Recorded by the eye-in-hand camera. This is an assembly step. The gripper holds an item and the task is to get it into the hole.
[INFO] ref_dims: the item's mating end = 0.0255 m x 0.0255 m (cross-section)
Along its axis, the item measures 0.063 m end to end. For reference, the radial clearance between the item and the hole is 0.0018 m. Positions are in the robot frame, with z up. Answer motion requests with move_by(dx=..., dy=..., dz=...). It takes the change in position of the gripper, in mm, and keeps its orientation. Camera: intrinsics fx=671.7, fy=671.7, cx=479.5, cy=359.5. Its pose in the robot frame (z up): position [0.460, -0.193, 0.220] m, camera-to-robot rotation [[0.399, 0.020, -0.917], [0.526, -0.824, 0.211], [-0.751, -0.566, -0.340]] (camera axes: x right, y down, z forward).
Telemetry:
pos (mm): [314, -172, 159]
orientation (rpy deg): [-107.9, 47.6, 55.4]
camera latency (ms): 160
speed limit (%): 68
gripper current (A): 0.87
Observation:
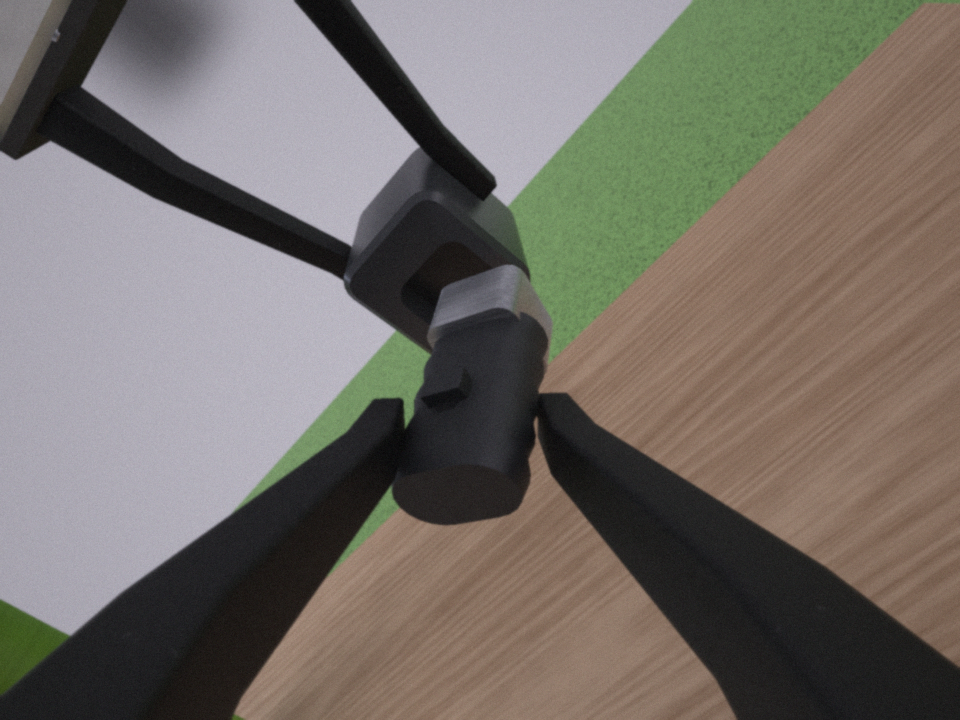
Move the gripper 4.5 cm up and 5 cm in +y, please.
move_by(dx=0, dy=50, dz=45)
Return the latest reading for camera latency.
160 ms
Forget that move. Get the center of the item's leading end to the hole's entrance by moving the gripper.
move_by(dx=-36, dy=6, dz=3)
